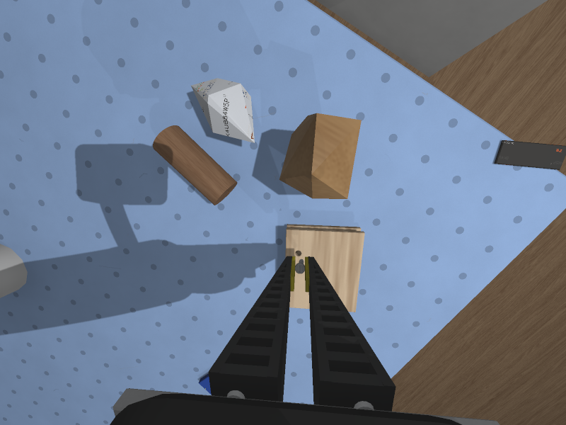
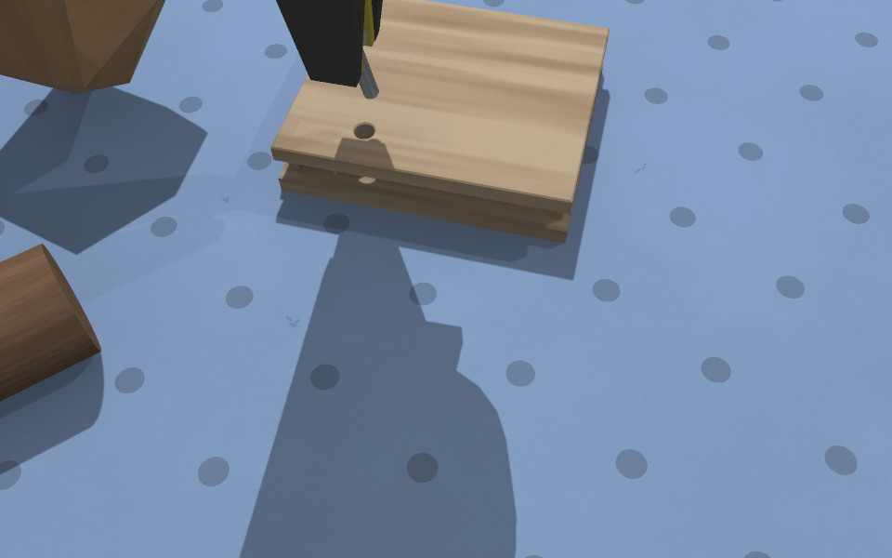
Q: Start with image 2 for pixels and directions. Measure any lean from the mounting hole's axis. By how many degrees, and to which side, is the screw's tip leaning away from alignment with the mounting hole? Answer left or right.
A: 11 degrees, right

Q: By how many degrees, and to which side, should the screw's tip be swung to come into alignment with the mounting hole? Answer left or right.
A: 11 degrees, left

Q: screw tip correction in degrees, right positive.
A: -11

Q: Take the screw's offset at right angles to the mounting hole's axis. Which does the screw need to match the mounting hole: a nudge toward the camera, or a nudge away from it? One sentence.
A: It needs a nudge toward the camera.

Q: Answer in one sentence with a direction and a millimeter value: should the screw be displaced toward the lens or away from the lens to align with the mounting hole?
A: It should be displaced 2.0 mm toward the lens.

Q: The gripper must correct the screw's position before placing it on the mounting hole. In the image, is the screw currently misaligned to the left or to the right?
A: To the right
